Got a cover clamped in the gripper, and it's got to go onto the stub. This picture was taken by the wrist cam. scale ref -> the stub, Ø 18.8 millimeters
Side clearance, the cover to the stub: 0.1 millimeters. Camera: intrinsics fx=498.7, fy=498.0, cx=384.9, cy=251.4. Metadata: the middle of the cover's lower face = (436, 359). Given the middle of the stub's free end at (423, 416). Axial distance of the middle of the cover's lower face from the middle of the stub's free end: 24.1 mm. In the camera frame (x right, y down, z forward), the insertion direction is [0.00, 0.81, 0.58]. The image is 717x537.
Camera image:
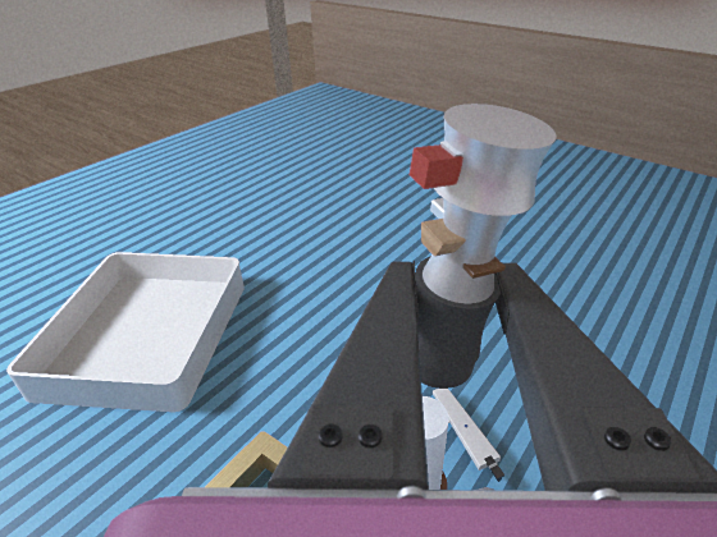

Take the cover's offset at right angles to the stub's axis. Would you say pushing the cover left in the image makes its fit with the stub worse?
No
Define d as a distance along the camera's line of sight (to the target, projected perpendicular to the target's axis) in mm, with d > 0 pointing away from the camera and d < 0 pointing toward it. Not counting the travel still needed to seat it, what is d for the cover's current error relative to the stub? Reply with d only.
6.6
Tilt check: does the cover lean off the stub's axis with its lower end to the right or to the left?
left
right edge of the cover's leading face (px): (472, 366)
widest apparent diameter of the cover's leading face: 74 px
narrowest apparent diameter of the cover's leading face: 53 px
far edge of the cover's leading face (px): (438, 334)
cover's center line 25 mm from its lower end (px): (450, 307)
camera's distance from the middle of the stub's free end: 19.5 cm
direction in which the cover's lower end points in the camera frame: [-0.12, 0.80, 0.58]
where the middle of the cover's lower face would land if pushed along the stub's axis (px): (432, 403)
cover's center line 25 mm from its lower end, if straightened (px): (441, 306)
